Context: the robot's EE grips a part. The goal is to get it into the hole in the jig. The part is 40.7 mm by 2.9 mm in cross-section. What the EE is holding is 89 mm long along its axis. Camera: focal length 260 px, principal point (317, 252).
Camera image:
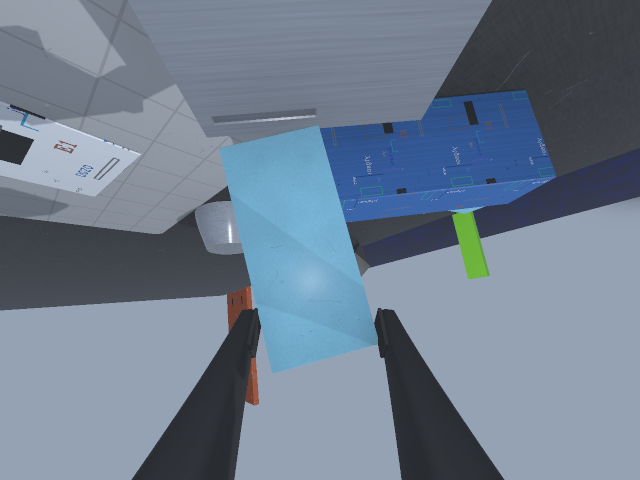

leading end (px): (269, 138)
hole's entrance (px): (264, 116)
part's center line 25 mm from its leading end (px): (284, 196)
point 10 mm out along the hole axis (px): (267, 138)
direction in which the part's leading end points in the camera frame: [-0.26, -0.96, 0.09]
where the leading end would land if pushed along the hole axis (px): (267, 117)
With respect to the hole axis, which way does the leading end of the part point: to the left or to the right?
left
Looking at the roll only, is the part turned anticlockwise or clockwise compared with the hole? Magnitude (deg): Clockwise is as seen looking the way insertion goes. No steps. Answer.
anticlockwise, 2 deg
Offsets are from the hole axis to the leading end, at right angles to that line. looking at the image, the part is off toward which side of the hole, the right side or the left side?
the right side
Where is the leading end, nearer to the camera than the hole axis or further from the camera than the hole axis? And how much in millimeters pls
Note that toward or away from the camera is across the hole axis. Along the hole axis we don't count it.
further, 0.5 mm
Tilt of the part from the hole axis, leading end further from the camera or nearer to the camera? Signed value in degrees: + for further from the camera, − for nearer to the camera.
-6
